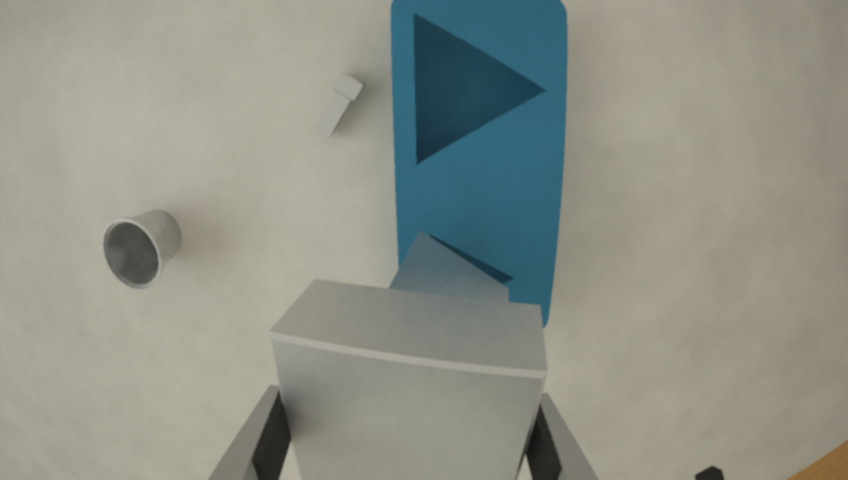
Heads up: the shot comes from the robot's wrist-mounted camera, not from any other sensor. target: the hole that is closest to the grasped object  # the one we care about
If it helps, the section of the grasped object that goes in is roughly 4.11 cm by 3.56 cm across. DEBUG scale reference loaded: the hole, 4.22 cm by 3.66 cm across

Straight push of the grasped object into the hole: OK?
Not yet. Swing the grasped object's rear end 10.8° right, pivoting on its tip. Turn it 3.2° counterclockwise, as seen from its rear end. Shift the grasped object 4.4 mm right and 7.2 mm away from the camera. Then slide it straight in.
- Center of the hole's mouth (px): [459, 280]
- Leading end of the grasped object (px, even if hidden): [448, 280]
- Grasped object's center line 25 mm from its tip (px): [439, 313]
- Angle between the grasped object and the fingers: 10.9°
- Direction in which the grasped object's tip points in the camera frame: [0.18, -0.34, 0.92]
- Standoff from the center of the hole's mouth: 13.3 mm
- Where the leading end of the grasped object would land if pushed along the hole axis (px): [446, 266]
